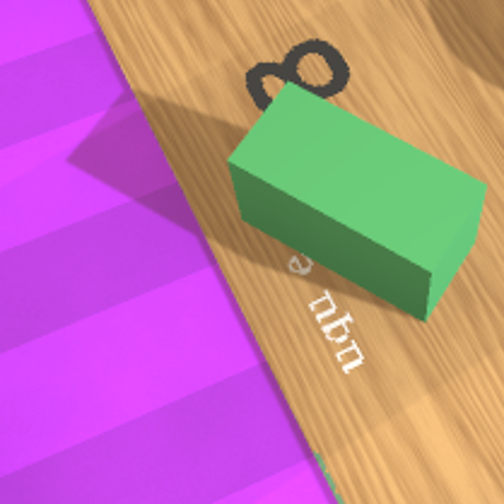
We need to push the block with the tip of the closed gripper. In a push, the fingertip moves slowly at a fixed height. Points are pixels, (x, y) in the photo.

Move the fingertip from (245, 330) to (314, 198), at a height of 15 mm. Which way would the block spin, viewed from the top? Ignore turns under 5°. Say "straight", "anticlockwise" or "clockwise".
clockwise

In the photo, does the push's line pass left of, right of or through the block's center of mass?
Left of it

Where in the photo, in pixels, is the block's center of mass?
(357, 203)

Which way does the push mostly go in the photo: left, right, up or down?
up
